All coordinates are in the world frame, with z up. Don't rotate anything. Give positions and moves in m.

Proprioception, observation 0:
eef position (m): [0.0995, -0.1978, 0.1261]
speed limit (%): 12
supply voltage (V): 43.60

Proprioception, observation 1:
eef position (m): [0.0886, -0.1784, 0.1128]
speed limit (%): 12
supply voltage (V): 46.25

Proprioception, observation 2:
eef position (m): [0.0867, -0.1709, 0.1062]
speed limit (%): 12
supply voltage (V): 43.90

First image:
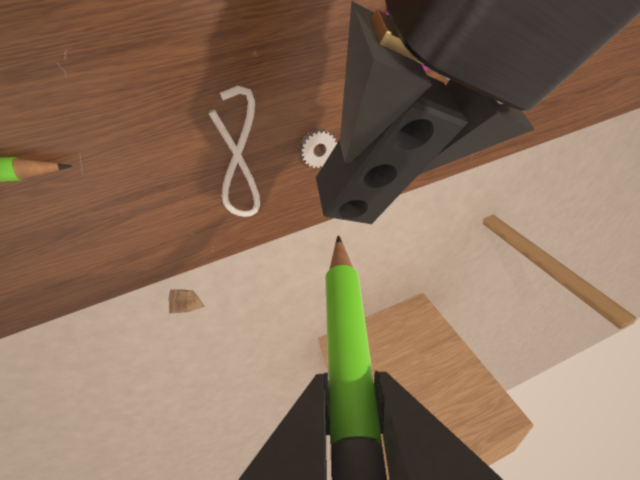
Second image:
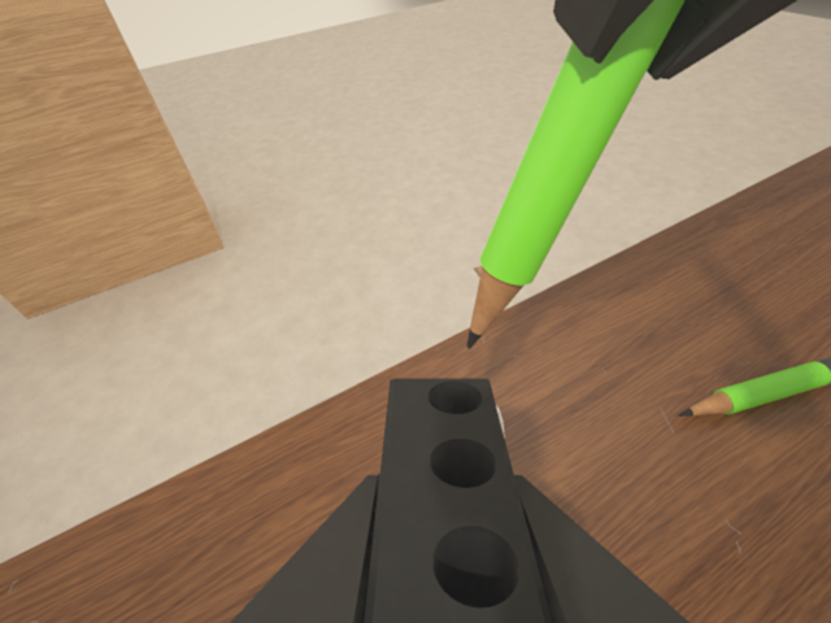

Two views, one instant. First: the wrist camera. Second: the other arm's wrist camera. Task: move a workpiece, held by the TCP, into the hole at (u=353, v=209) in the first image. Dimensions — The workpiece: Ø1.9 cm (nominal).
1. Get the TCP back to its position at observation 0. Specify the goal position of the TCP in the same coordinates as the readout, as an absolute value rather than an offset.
[0.0995, -0.1978, 0.1261]
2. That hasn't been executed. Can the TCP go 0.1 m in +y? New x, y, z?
[0.0867, -0.0709, 0.1062]
